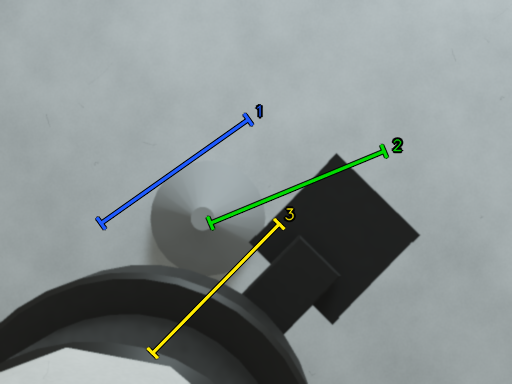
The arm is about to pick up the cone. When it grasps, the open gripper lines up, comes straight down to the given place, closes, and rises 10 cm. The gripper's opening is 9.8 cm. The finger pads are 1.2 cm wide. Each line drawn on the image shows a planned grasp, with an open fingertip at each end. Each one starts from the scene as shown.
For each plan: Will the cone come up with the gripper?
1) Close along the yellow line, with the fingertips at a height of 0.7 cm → No
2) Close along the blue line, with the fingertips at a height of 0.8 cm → No
